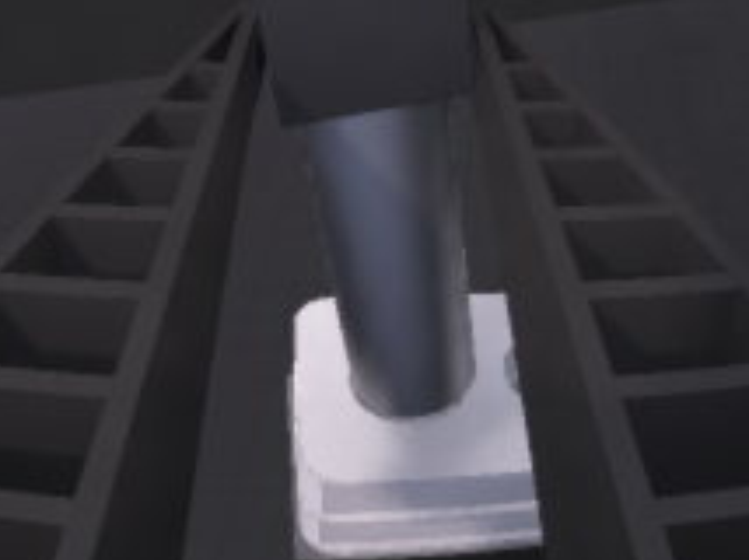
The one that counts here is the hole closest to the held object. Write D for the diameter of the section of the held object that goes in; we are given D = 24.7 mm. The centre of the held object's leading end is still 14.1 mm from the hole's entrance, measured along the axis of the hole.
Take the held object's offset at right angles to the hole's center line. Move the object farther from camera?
Yes
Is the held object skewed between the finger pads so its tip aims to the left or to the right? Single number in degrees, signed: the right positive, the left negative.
8
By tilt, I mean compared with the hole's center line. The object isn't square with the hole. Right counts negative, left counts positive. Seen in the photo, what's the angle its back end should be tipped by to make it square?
-11°
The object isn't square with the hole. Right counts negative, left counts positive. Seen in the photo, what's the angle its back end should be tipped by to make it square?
-11°
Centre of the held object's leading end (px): (413,371)
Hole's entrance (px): (407,380)
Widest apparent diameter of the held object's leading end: 124 px
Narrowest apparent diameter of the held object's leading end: 87 px
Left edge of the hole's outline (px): (349,372)
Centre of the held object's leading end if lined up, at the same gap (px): (413,334)
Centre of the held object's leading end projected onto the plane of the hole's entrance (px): (407,416)
